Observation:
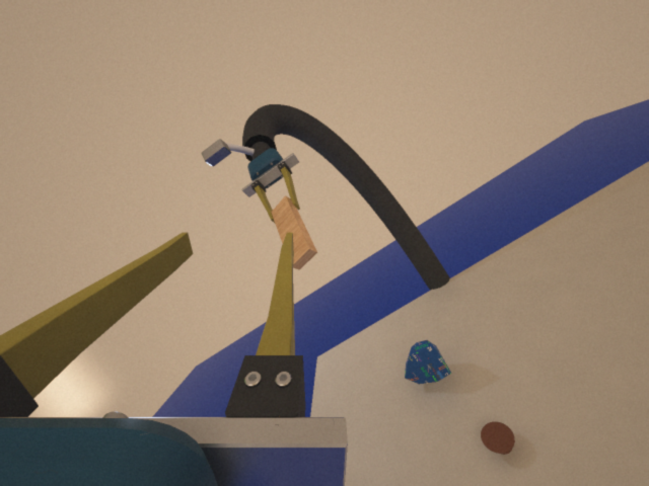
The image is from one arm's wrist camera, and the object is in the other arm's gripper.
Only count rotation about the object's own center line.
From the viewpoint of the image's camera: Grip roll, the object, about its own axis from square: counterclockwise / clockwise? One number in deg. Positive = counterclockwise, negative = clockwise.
16.0
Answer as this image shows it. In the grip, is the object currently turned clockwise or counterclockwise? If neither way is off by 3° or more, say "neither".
Counterclockwise
